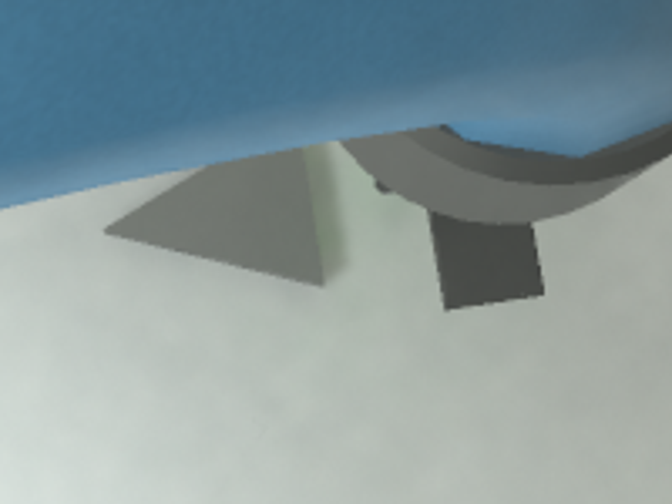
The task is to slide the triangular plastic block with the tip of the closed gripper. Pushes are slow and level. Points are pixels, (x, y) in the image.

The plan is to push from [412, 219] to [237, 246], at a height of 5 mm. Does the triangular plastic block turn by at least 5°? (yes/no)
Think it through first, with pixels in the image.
In the image, it goes mostly left.
The center of mass is at [241, 210].
The push's line passes below the center of mass.
Pushing left, below the center of mass, turns it clockwise.
Answer: yes
